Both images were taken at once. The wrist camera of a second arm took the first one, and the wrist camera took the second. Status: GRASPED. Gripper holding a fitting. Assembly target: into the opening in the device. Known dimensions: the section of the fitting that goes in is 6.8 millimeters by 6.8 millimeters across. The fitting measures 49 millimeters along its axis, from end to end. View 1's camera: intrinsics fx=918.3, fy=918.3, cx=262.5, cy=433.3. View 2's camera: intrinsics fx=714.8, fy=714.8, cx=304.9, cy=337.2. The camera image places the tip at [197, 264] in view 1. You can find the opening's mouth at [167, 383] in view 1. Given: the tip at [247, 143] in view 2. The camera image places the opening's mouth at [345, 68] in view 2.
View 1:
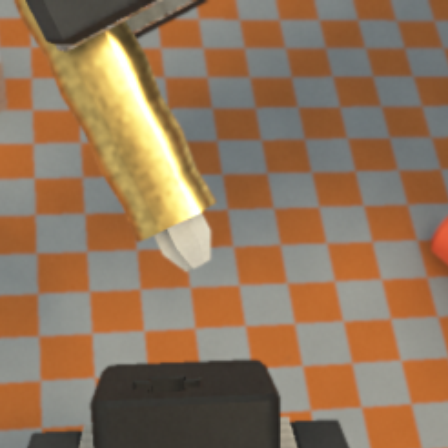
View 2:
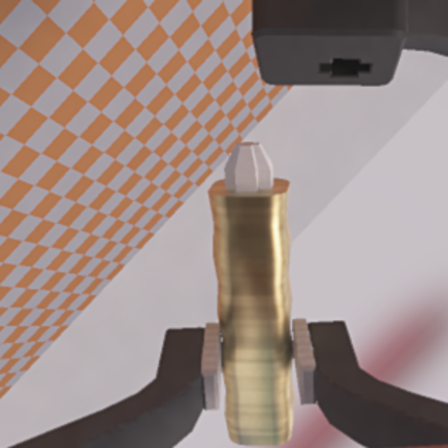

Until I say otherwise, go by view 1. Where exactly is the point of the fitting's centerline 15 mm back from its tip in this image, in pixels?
[143, 157]
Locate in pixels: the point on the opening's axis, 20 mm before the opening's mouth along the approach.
[158, 211]
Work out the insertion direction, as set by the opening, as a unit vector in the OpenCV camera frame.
[0.02, 0.96, 0.28]
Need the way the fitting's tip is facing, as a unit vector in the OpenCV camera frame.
[0.43, 0.85, 0.31]
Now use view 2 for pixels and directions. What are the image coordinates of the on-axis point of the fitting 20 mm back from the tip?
[253, 273]
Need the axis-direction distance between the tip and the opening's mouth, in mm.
13
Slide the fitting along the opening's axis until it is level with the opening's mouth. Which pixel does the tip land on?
[248, 56]
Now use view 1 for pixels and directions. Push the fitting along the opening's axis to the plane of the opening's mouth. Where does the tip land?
[201, 358]
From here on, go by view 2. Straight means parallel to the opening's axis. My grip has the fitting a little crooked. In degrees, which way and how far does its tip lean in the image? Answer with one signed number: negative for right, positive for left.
2°
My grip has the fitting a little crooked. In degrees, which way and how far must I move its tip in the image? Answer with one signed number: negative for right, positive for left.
-2°
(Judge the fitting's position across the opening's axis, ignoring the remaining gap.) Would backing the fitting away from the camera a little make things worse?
No
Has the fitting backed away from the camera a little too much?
No
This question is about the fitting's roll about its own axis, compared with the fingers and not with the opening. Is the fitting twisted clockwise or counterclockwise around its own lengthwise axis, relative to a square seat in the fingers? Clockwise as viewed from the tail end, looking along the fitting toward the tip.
counterclockwise
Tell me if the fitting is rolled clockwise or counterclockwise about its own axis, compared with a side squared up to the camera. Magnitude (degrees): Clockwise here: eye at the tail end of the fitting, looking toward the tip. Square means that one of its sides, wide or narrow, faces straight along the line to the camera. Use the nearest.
8° counterclockwise
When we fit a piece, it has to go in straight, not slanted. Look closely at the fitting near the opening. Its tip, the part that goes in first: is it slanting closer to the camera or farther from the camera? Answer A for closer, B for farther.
A
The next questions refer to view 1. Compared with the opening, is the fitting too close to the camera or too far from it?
Too far
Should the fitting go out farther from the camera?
No
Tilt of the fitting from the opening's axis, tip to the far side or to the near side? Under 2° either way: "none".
none
